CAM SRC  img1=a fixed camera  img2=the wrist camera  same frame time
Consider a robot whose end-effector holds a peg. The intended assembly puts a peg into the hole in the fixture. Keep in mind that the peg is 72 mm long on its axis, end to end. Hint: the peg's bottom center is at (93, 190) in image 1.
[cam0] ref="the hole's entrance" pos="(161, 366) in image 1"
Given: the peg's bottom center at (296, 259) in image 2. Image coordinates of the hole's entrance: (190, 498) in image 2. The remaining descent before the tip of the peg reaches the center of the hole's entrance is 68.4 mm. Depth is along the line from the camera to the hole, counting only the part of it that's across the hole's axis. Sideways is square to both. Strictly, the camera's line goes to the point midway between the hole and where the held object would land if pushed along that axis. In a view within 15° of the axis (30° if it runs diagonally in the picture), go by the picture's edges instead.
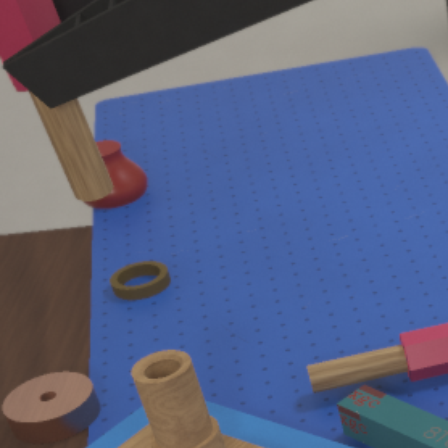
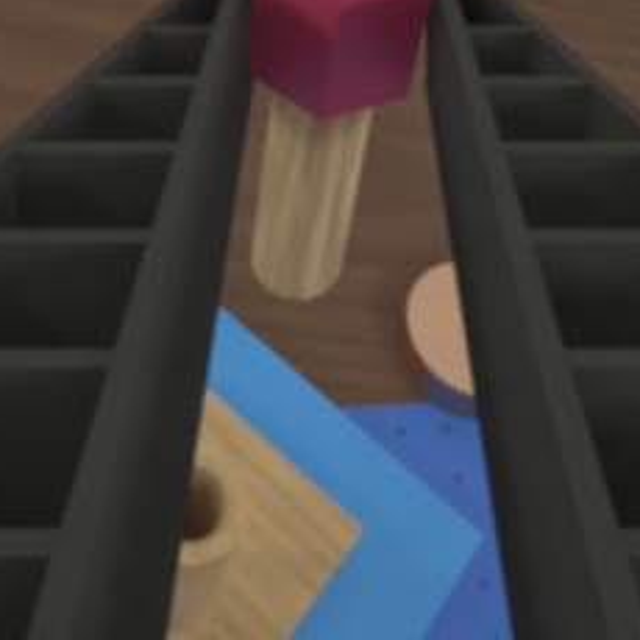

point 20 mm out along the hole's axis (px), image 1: (144, 318)
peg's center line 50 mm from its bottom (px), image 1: (33, 48)
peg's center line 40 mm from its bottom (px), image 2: (329, 59)
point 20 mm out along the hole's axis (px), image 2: (213, 442)
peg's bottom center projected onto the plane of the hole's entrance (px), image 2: (203, 484)
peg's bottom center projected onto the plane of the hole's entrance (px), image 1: (154, 364)

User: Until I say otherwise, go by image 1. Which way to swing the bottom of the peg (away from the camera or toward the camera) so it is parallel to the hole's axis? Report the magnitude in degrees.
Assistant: toward, 7°

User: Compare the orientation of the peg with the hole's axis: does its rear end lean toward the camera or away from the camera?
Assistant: toward

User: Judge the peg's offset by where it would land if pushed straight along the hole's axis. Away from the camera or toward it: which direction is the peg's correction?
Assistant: Toward the camera.

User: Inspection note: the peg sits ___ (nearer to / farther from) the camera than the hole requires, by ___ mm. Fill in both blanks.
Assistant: Farther from, 3 mm

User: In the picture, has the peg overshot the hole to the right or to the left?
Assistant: It has overshot to the left.

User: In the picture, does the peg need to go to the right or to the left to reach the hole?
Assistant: It needs to go to the right.
